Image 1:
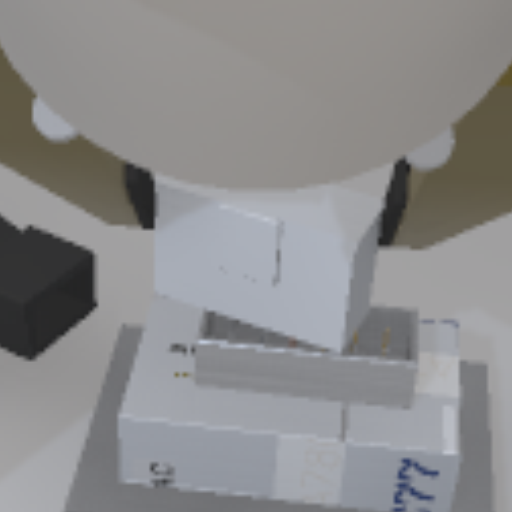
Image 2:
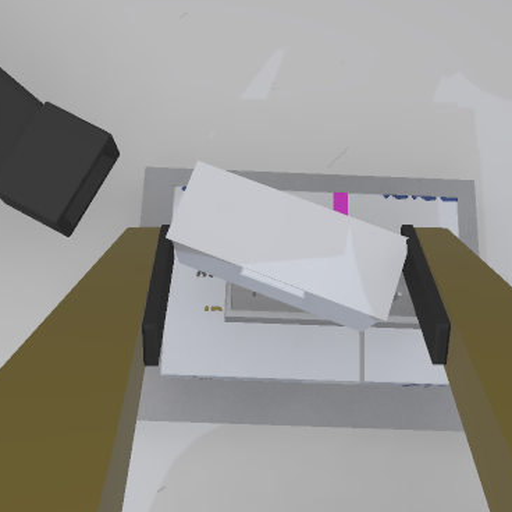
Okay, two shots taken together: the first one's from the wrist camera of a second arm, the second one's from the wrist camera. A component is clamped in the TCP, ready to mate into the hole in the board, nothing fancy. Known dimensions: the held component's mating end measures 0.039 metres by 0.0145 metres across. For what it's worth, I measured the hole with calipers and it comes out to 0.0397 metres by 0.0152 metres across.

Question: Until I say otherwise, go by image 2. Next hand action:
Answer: Roll the component 18 deg counterclockwise, as seen from its back end. Move the component 9.8 mm right and 2.0 mm down in the image. Then push it straight in.
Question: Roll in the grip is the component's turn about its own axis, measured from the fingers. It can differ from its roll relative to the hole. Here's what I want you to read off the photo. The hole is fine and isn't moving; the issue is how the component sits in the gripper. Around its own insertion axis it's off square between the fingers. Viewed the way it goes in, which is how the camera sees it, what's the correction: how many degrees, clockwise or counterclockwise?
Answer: 21 degrees counterclockwise
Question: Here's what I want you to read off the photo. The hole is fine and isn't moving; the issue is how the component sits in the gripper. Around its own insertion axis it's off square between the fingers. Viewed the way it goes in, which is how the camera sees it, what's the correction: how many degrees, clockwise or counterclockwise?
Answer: 21 degrees counterclockwise
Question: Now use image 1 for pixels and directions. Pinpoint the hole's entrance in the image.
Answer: (310, 324)
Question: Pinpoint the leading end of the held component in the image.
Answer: (261, 303)
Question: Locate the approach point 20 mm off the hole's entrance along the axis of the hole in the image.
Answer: (319, 237)
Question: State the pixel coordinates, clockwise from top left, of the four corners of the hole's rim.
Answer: (214, 290), (413, 311), (412, 360), (203, 337)
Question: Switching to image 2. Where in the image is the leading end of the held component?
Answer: (281, 263)
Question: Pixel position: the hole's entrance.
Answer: (328, 275)
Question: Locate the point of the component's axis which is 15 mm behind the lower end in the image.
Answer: (285, 249)
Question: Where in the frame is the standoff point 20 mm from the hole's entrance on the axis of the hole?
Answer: (339, 258)
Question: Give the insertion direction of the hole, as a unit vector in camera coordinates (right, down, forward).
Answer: [-0.03, 0.36, 0.93]
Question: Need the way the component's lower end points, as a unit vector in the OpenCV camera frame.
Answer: [-0.03, 0.36, 0.93]
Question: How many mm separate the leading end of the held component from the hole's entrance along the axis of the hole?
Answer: 2.5 mm
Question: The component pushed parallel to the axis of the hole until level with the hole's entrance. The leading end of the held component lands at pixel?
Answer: (281, 265)
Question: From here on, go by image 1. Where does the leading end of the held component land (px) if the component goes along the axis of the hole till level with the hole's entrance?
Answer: (261, 313)
